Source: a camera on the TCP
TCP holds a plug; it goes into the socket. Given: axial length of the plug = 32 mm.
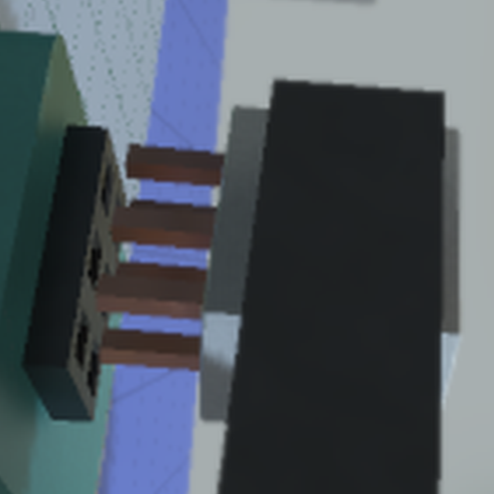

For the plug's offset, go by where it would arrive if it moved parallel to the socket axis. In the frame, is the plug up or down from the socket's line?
It's up from the line in the frame.
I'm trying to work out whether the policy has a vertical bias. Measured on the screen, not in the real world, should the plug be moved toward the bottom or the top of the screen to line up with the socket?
Bottom
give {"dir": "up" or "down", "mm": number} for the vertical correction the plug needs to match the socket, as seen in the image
{"dir": "down", "mm": 2.6}
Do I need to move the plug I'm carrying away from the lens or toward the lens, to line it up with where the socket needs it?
I need to move it away from the lens.
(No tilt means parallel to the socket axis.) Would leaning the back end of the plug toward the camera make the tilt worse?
No
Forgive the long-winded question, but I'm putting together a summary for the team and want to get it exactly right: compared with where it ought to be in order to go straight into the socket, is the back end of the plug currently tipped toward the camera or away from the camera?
Away
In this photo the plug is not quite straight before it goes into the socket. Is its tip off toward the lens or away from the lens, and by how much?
Toward the lens, 2°
